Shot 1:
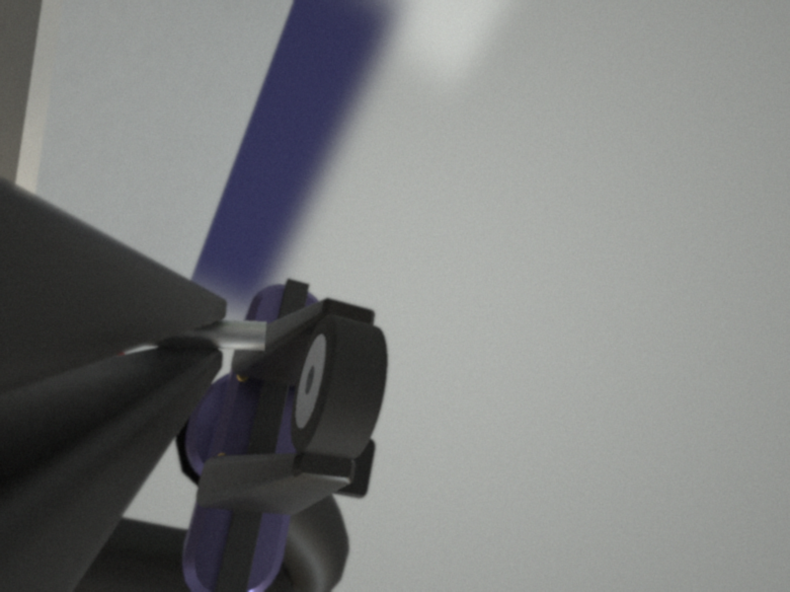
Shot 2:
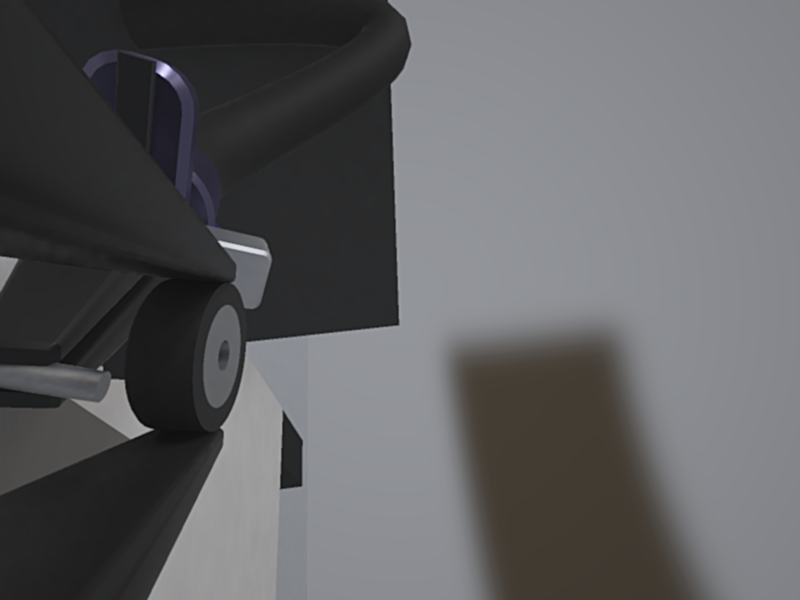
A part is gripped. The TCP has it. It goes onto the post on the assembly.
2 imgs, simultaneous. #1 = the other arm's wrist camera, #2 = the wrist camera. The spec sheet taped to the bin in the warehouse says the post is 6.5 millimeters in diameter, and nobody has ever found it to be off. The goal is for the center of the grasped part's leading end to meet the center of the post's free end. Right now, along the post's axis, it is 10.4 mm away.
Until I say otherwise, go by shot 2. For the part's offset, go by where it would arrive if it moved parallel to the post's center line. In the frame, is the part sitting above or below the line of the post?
Above

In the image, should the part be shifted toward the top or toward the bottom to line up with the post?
Toward the bottom

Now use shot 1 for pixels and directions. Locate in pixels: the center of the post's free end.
(265, 336)

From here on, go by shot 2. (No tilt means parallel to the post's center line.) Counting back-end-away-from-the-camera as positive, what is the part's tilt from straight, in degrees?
-10 degrees

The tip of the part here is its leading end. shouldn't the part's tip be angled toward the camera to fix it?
yes

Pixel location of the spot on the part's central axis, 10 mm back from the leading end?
(212, 354)

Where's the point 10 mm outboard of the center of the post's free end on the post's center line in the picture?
(153, 395)

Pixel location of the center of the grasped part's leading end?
(164, 352)

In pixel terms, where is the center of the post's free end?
(103, 387)

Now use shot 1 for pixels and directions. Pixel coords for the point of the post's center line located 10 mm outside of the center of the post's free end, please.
(309, 338)

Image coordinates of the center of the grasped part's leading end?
(309, 379)

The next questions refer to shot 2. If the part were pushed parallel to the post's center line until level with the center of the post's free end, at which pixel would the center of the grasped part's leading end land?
(111, 342)

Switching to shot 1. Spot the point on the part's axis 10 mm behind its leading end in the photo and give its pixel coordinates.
(350, 388)

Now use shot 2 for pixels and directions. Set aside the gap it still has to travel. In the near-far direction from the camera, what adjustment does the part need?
Move it farther from the camera.

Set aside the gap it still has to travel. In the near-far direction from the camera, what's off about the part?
It's too near the camera.

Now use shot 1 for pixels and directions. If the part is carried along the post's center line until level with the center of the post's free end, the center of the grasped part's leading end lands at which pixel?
(262, 379)

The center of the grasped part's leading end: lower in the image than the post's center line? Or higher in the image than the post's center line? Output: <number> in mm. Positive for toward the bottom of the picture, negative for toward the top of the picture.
9.6
